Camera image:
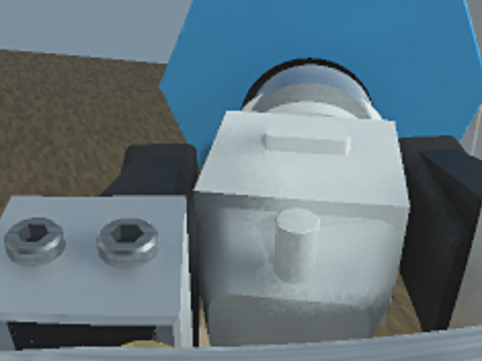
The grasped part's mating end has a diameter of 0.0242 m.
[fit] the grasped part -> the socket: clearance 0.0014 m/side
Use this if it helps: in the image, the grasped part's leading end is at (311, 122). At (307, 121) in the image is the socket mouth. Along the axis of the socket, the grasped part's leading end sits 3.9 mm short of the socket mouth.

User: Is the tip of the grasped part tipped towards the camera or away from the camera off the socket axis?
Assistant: Away

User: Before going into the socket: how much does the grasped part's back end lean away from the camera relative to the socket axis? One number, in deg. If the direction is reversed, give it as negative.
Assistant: -1.7

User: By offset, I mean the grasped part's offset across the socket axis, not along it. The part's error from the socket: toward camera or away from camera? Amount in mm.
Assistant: Toward camera, 2 mm.

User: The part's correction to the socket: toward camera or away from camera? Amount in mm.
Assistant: Away from camera, 2 mm.

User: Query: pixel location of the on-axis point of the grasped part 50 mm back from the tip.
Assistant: (292, 299)

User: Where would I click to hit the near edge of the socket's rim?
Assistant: (296, 59)

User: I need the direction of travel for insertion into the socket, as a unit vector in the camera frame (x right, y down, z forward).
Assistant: [0.08, -0.41, 0.91]

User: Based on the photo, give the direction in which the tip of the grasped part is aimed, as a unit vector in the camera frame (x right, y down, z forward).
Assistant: [0.19, -0.40, 0.90]

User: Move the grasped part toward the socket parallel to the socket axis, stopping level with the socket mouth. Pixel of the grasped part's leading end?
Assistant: (310, 113)

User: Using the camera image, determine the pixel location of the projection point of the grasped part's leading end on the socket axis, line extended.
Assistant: (308, 130)

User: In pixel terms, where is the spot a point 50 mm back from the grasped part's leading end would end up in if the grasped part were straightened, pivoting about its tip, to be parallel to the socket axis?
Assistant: (340, 302)
